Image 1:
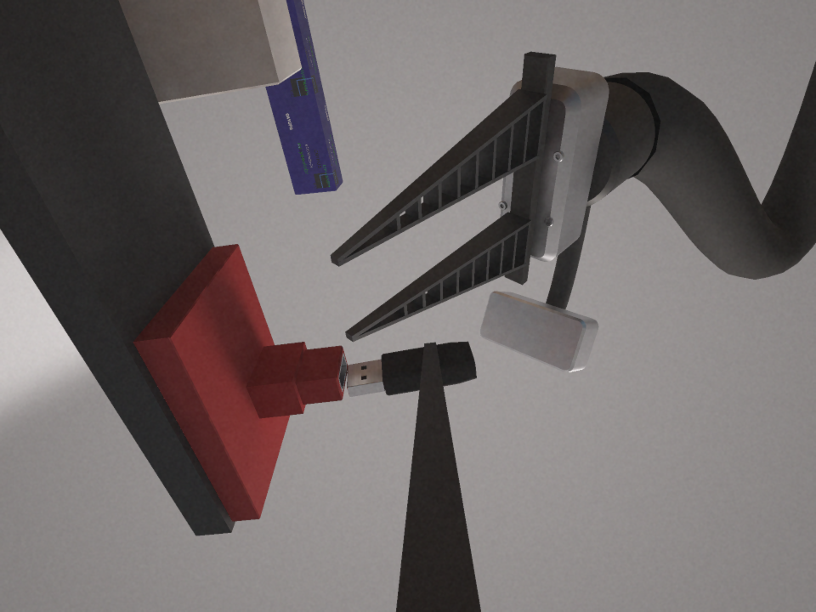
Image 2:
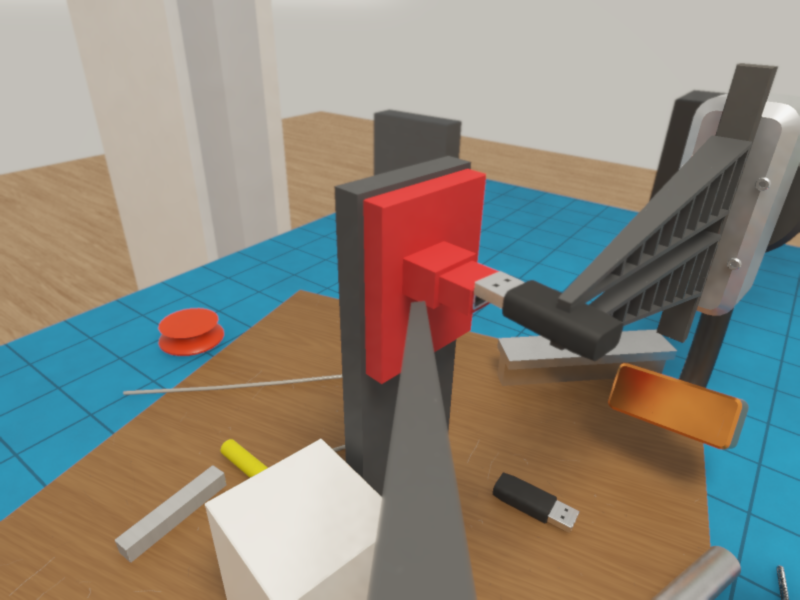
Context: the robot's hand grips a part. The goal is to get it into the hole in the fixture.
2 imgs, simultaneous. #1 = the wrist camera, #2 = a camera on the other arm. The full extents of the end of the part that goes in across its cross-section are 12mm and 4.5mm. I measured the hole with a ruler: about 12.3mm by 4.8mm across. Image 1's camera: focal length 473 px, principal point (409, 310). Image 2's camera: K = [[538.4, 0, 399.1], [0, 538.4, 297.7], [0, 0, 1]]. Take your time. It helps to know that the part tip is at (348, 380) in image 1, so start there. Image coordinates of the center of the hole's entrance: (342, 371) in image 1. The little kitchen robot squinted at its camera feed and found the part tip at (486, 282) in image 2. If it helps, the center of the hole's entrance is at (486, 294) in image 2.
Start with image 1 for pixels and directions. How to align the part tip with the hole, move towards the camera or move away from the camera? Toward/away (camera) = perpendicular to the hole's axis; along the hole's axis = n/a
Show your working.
Image 1: leading end at (348, 380), hole at (342, 371)
Image 2: leading end at (486, 282), hole at (486, 294)
Let g be the gap along the axis, d the offset away from image 1's camera, and s the offset downward in image 1
s ≈ 3.1 mm
In image 1 it looks 1.6 mm out along the axis: 0.98 g + 0.22 d = 1.6
In image 2 it looks -1.5 mm out along the axis: 0.87 g - 0.49 d + 0.05 s = -1.5
Solving: g = 0.6 mm, d = 4.5 mm
Answer: Towards

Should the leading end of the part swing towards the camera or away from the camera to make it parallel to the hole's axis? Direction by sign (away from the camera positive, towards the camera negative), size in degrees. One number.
3
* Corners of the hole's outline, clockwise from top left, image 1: (343, 354), (346, 365), (342, 390), (338, 378)
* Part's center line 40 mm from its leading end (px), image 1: (466, 360)
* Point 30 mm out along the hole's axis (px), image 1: (434, 361)
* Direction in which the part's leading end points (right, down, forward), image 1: [-0.99, 0.17, 0.00]
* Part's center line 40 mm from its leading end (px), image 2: (601, 338)
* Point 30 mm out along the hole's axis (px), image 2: (571, 331)
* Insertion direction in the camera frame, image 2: [-0.71, -0.36, 0.61]
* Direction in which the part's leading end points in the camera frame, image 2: [-0.65, -0.39, 0.65]
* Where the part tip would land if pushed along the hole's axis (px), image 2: (485, 281)
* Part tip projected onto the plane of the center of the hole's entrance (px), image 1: (346, 380)

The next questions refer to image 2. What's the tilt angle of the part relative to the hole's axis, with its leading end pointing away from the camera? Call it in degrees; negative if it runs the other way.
4

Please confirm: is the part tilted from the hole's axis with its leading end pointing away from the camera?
Yes
